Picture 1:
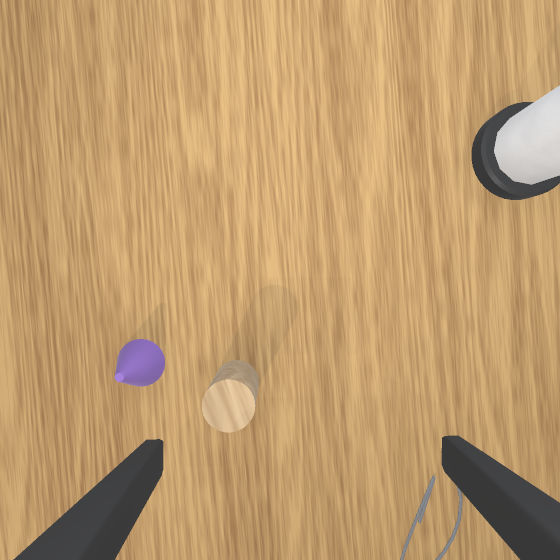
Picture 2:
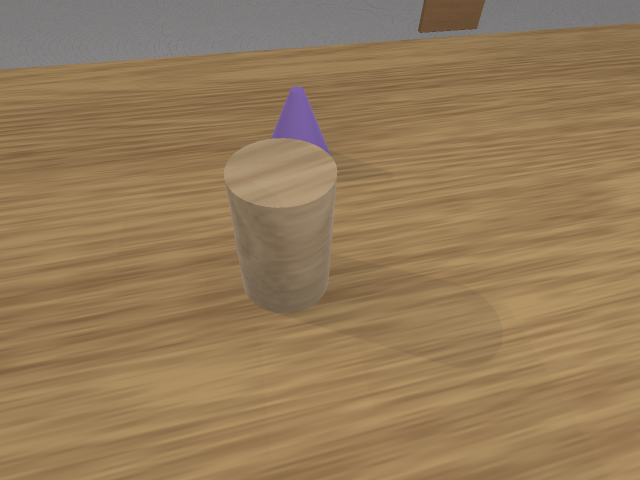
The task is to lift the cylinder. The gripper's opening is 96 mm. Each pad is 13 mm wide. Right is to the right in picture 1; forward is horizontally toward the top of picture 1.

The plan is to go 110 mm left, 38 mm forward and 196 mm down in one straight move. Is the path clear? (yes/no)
yes
